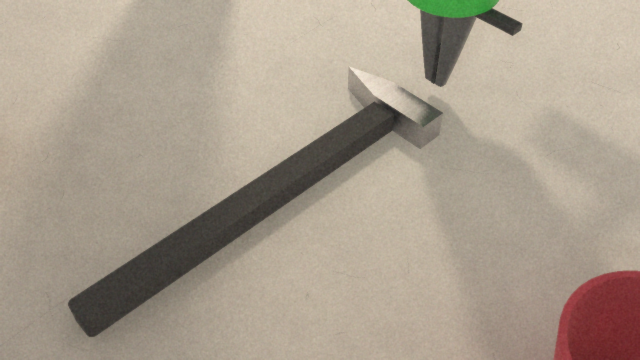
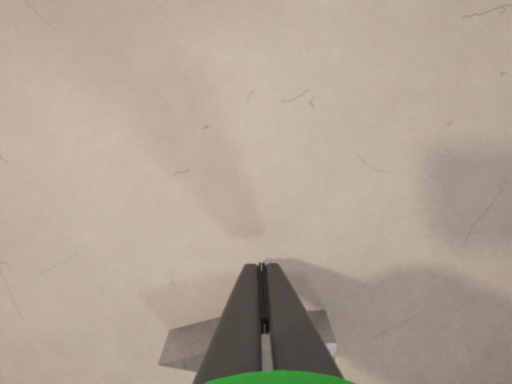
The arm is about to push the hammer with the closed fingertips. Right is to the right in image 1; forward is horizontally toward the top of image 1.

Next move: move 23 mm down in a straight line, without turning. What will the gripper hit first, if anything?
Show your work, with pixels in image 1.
Path of the gripper's tip: (435, 81) to (431, 105)
Height above the table: 11 mm to -12 mm
After 11 mm, a finger hits the table at (436, 91).
Answer: The table
